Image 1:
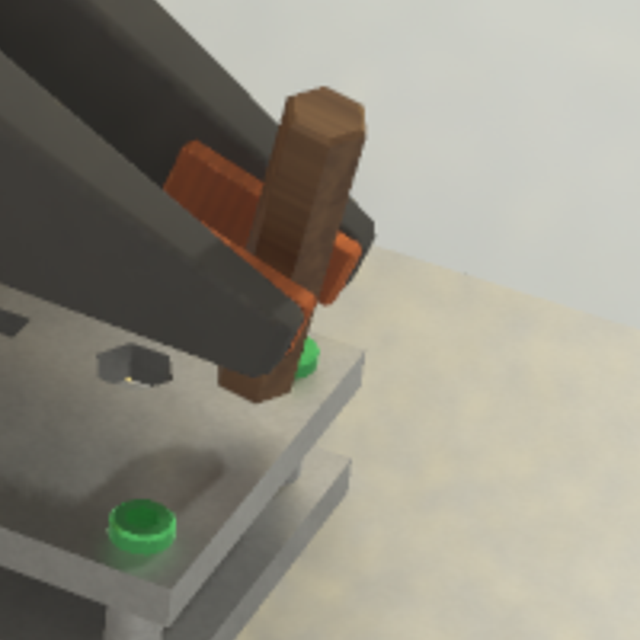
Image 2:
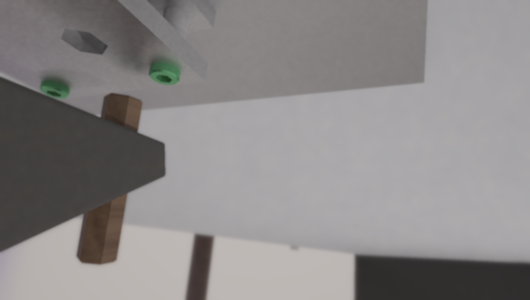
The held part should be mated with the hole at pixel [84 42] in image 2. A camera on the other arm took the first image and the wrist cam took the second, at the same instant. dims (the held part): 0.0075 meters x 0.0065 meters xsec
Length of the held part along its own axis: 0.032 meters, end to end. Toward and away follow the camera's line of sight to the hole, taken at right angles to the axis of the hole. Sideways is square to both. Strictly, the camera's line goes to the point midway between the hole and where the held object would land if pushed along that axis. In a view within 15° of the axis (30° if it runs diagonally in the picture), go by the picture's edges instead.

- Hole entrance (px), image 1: (134, 367)
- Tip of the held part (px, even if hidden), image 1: (252, 377)
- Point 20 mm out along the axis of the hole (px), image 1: (149, 181)
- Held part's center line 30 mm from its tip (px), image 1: (322, 129)
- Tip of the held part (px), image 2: (123, 97)
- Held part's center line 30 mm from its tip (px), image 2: (97, 250)
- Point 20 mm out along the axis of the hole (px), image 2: (53, 154)
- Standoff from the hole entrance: 4.3 mm
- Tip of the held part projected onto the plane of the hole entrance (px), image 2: (128, 77)
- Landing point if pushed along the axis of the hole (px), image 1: (248, 416)
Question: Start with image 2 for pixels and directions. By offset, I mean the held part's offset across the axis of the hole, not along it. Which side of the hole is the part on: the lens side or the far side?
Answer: the far side
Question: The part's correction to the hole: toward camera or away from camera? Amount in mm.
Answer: Toward camera, 8.8 mm.
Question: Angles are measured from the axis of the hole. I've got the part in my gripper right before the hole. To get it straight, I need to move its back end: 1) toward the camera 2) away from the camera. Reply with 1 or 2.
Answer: 1
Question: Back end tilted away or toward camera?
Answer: away
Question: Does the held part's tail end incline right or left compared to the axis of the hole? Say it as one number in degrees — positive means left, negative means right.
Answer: -4
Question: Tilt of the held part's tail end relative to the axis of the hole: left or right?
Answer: Right
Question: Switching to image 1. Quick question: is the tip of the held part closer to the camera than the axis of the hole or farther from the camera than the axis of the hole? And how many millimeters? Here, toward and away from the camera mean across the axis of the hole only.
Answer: Closer, 6.0 mm
